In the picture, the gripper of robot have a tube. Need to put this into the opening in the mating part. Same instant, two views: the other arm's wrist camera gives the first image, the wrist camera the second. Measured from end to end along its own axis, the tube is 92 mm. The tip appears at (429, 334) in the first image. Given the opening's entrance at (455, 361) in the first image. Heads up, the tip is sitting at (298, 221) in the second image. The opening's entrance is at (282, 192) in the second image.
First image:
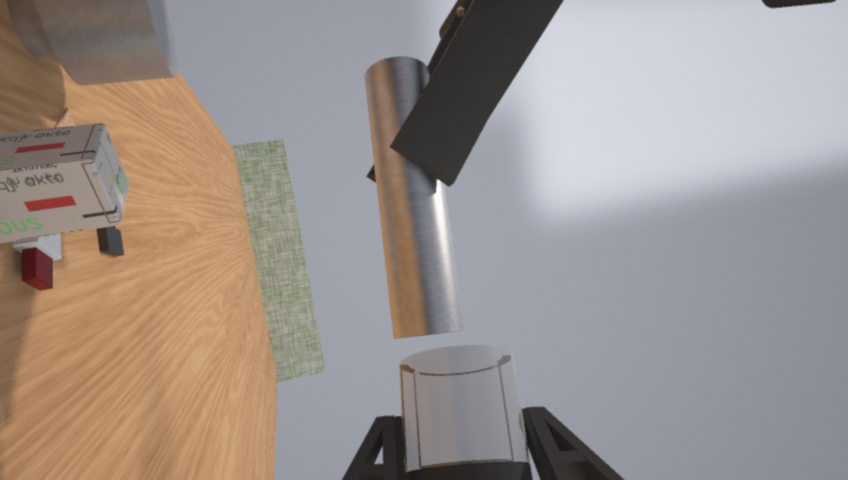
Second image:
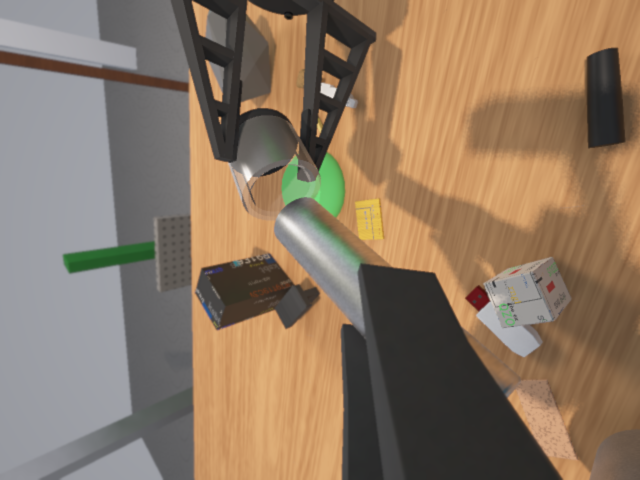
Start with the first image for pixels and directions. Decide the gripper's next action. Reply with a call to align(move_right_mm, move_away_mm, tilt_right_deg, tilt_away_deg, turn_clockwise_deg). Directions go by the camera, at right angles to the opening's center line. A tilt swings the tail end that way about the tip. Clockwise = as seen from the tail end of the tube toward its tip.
align(7.4, -4.5, 2, 17, 0)
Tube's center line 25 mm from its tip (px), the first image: (419, 257)
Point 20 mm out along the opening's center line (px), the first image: (449, 299)
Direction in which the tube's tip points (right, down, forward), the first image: [0.12, 0.97, -0.21]
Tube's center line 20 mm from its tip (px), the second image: (325, 248)
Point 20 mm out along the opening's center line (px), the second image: (299, 228)
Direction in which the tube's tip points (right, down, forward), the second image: [-0.56, -0.55, 0.62]
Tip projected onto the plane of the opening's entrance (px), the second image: (290, 203)
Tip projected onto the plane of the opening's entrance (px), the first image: (431, 367)

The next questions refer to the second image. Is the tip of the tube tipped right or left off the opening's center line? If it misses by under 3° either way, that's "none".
Left
